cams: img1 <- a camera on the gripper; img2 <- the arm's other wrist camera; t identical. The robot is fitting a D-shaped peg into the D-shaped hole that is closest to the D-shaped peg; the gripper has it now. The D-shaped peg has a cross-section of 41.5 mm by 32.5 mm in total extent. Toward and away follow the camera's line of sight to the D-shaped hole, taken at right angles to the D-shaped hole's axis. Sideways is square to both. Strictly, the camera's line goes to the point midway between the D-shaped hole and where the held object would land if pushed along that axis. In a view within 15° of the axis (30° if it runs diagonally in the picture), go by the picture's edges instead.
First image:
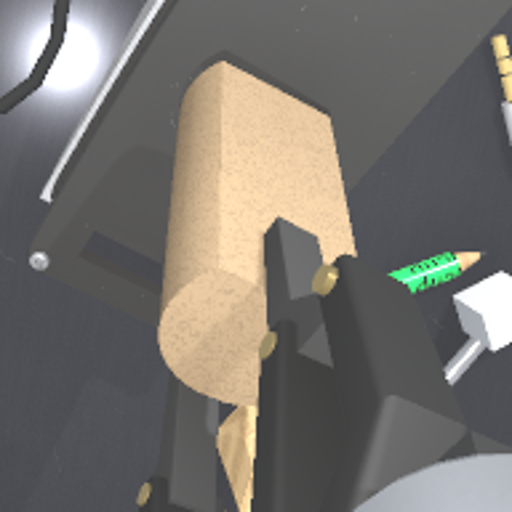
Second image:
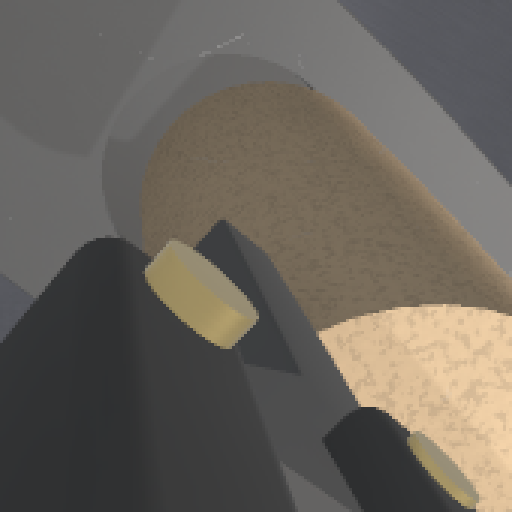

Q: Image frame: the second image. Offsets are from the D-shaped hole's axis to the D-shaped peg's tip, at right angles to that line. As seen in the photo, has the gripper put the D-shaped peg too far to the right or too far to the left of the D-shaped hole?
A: It has put it too far to the right.

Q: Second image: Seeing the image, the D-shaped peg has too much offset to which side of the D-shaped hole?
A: The right

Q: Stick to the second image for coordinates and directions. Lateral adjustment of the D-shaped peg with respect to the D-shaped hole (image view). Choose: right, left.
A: Left

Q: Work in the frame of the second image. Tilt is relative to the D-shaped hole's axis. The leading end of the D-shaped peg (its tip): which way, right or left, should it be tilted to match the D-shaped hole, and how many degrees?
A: Left, 3°

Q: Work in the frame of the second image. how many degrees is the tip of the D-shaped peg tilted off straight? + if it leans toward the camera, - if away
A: +2°

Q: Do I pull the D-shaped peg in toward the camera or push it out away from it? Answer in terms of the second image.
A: Pull it in toward the camera, 3.6 mm.
